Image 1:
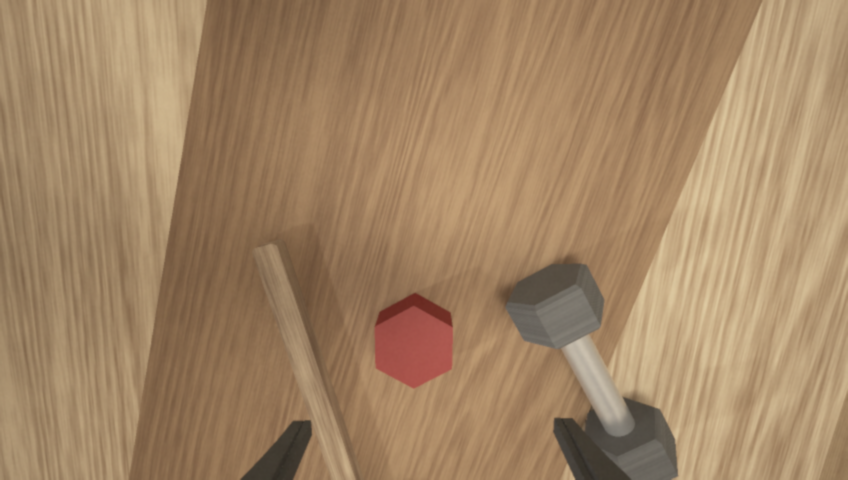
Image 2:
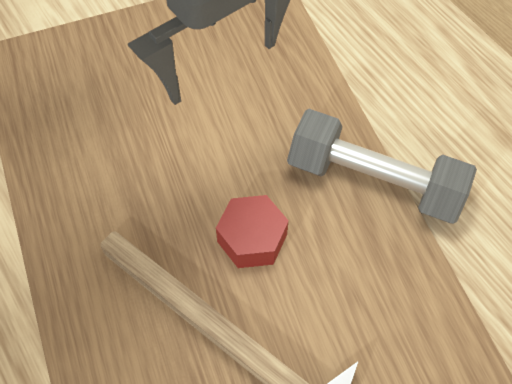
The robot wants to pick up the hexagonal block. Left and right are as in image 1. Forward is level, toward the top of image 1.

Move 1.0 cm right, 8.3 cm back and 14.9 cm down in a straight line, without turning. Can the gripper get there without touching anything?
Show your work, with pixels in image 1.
Path of the gripper's tip: [432, 425] to [443, 393]
Height above the table: 19.2 cm to 4.3 cm
Nothing is in the way.
Answer: Yes.
